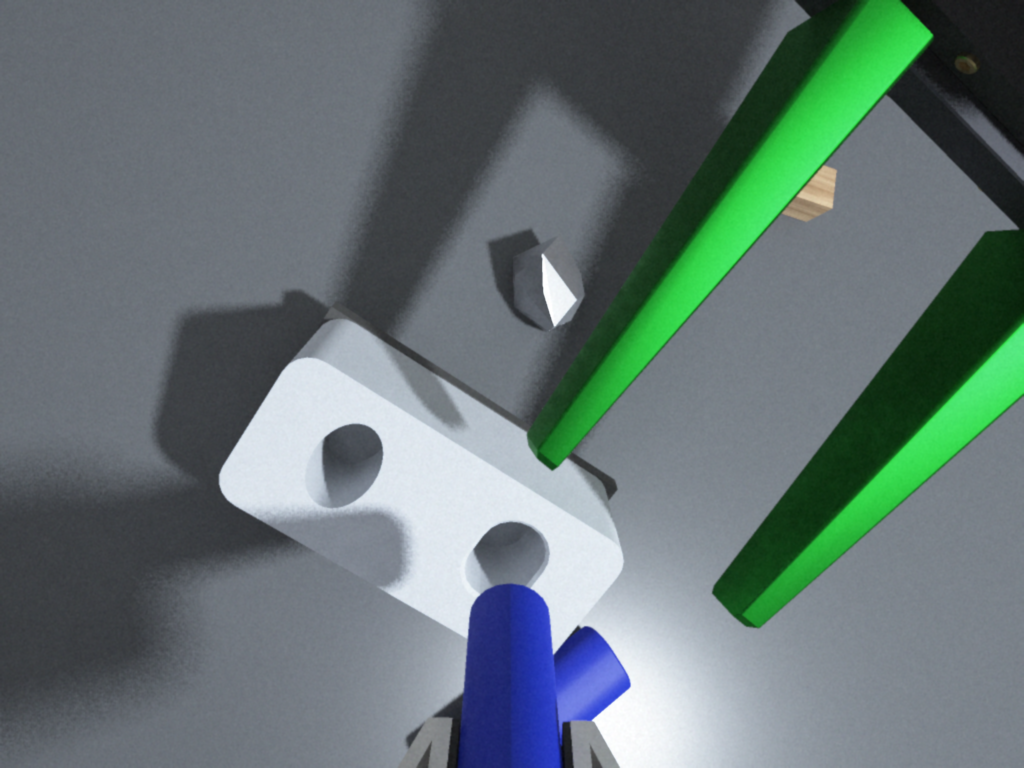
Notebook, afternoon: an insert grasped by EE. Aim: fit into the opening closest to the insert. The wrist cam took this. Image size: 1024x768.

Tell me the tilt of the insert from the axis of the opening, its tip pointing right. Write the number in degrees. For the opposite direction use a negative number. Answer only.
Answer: 0

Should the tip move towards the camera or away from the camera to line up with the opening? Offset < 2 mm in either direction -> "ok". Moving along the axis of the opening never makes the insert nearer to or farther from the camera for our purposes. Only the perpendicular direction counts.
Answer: Away

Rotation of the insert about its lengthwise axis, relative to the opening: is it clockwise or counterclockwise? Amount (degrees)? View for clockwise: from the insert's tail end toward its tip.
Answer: Counterclockwise, 34 deg

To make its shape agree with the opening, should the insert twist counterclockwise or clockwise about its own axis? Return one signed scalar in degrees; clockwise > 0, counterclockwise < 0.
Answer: 34

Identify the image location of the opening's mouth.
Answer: [504, 562]

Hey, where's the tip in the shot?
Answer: [509, 629]

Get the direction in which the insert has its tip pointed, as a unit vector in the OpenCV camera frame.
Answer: [0.00, -0.32, 0.95]

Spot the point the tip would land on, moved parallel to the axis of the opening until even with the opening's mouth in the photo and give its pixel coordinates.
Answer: [508, 541]

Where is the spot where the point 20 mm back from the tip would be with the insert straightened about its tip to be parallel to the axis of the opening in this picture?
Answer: [509, 694]

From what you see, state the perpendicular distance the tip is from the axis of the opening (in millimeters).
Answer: 6 mm
